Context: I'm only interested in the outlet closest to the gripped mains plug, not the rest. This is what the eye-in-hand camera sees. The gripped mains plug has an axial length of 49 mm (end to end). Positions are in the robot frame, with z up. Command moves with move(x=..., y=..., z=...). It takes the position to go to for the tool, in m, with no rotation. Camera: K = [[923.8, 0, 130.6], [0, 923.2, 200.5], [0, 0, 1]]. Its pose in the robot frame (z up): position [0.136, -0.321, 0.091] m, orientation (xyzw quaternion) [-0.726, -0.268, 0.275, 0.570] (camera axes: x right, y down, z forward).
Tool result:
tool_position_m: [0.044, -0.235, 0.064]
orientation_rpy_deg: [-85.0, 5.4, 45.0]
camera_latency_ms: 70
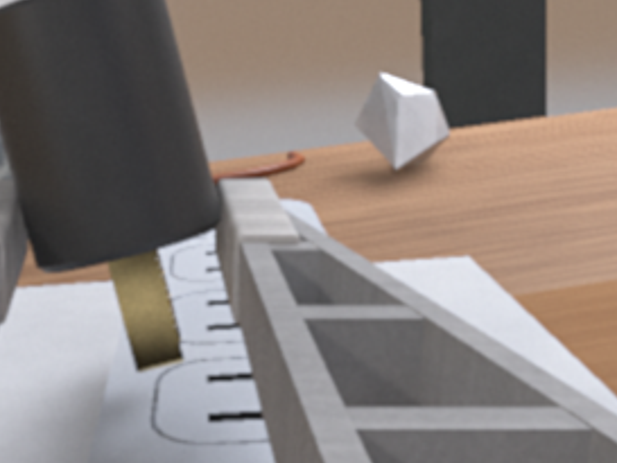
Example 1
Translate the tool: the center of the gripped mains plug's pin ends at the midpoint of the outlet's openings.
move(x=0.052, y=-0.229, z=0.058)

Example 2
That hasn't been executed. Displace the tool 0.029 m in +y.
move(x=0.044, y=-0.206, z=0.064)
